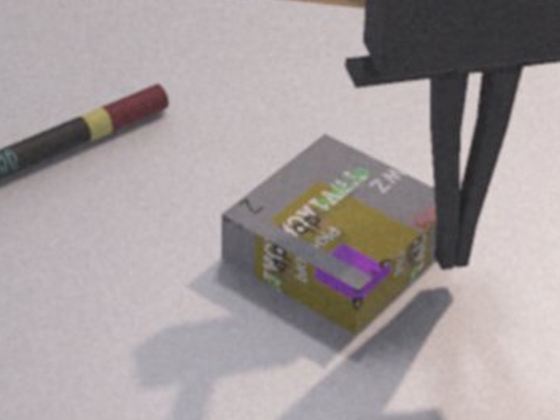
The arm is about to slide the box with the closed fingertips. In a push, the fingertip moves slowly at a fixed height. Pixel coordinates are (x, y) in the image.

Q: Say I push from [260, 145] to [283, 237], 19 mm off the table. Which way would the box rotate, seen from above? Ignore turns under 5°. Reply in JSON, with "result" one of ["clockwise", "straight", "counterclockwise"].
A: {"result": "counterclockwise"}
